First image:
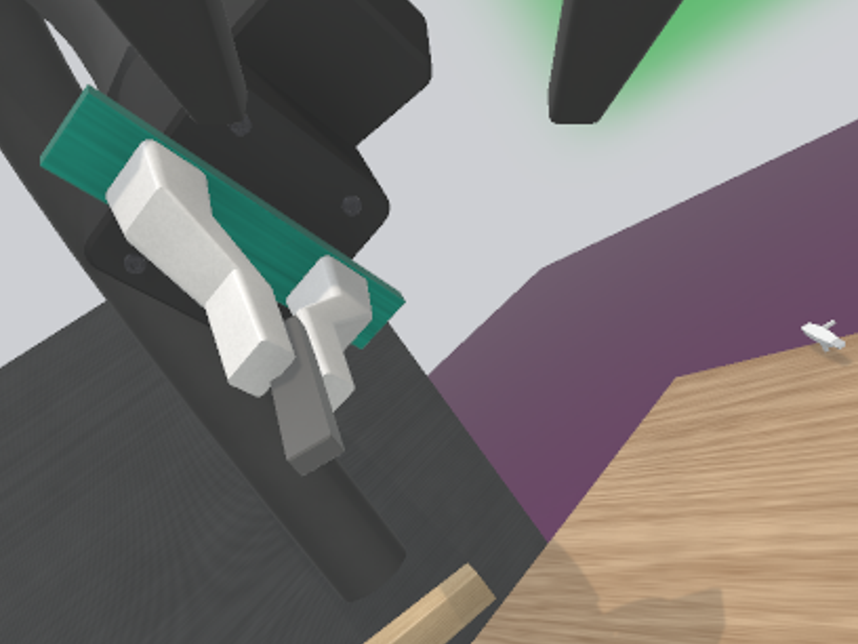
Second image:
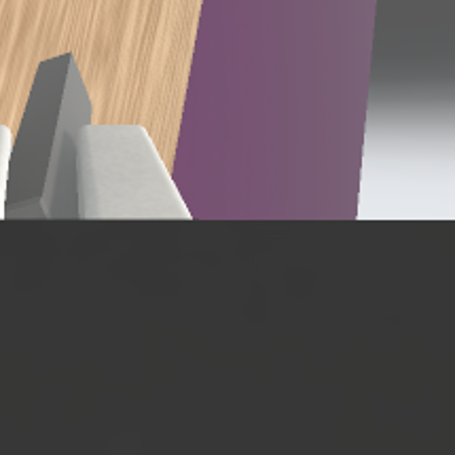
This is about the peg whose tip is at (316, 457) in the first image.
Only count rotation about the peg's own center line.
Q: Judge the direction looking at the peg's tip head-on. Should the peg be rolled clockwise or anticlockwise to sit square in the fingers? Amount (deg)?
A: anticlockwise, 21°
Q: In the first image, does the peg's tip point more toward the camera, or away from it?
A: toward
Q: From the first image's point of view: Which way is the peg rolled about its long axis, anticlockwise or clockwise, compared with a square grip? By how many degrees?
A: clockwise, 21°
